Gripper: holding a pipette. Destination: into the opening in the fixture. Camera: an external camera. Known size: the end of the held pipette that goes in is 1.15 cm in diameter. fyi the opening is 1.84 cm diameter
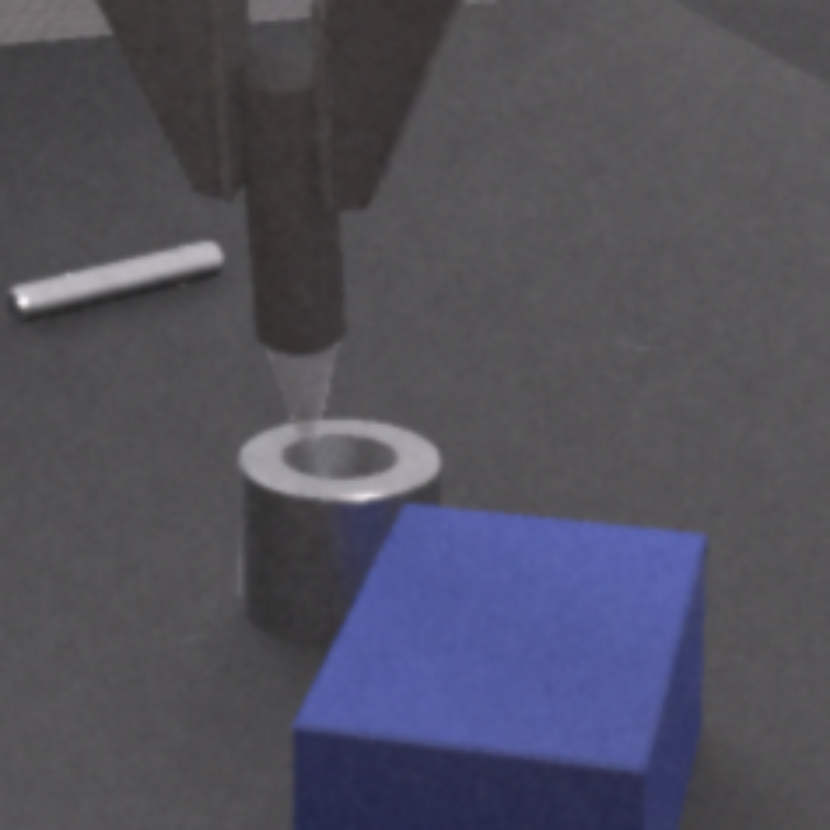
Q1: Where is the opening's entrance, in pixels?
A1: [339, 456]
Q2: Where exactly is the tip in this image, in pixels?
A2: [307, 444]
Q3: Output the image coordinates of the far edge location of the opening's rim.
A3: [339, 434]
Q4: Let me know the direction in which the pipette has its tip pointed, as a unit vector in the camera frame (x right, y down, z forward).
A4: [0.10, 0.92, 0.39]
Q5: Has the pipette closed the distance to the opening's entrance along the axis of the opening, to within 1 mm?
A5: no
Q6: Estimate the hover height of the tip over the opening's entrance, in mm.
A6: 7.8
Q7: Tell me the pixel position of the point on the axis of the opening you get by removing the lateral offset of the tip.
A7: [339, 410]
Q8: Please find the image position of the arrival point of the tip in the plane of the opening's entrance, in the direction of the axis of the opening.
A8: [308, 492]
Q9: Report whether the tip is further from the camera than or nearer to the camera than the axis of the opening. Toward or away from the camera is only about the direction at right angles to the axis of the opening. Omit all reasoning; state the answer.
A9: nearer
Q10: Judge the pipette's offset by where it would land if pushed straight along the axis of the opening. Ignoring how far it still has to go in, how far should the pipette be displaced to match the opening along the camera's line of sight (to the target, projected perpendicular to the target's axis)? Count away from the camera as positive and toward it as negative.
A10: +14.1 mm
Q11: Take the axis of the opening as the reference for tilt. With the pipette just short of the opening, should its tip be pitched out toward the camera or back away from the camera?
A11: Out toward the camera
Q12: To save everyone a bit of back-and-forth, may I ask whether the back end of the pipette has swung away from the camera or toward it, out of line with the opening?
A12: Toward
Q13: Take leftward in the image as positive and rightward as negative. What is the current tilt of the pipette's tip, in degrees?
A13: -3°
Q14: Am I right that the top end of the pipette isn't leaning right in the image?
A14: Yes
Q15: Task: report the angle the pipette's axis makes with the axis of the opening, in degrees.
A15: 9
